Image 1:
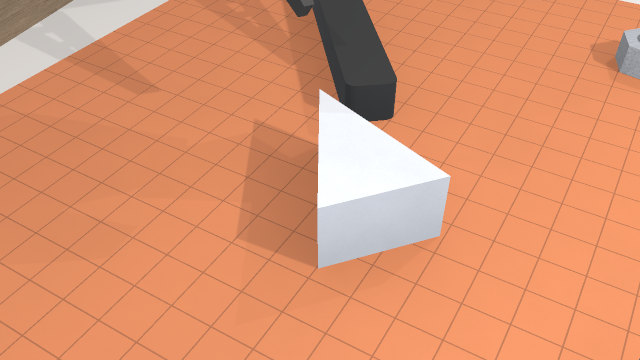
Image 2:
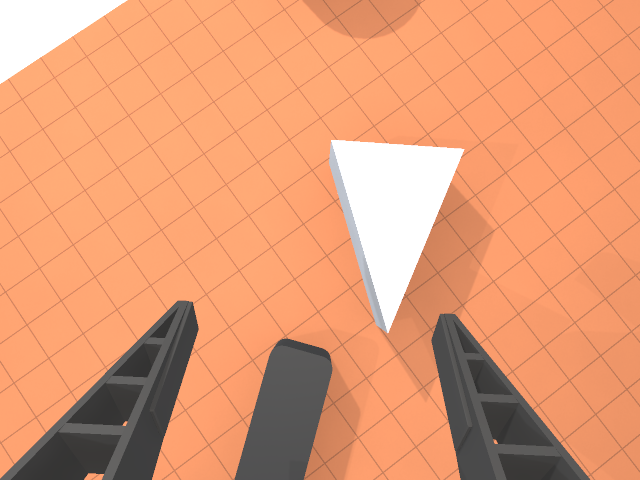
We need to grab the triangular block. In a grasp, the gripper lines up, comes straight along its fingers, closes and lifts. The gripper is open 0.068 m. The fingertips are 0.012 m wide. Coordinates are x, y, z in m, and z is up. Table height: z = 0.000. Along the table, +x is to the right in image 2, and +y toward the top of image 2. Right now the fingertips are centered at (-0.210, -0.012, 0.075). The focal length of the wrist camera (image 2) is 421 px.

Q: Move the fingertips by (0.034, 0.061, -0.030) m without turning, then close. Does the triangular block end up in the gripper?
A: No.

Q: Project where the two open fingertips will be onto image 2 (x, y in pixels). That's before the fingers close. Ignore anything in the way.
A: (316, 141) and (500, 151)
